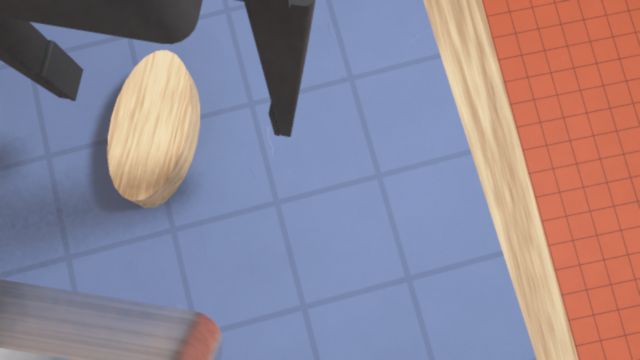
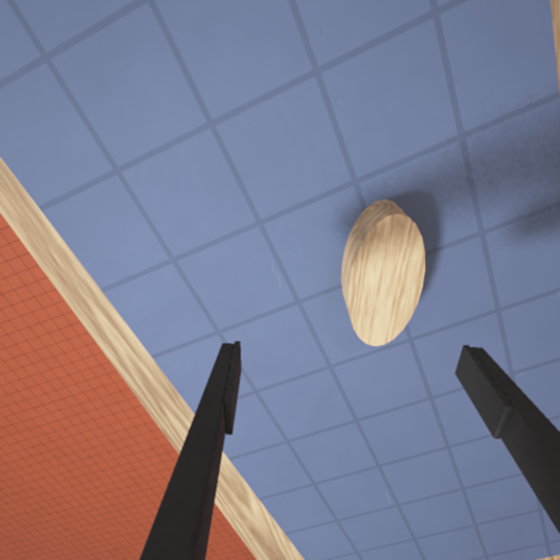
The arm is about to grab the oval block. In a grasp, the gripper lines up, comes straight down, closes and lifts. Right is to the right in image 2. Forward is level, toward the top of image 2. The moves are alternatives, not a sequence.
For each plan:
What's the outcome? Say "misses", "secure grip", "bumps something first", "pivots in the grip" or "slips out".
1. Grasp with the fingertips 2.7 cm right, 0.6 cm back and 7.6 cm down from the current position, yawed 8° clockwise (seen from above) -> secure grip
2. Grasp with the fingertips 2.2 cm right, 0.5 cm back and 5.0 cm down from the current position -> misses
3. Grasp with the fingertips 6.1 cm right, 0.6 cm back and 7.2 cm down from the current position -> bumps something first
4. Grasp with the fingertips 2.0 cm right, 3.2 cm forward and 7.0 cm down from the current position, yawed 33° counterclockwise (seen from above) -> slips out
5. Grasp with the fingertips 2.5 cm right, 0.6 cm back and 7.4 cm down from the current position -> secure grip
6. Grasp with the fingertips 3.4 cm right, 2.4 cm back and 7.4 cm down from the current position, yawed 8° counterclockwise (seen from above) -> secure grip
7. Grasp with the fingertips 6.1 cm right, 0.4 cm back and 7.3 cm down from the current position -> bumps something first
